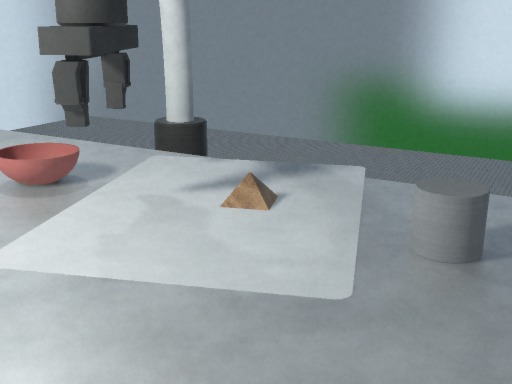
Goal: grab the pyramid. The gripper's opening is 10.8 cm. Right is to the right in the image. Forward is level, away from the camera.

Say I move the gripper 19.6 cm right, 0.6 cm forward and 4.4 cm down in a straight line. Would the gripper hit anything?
No
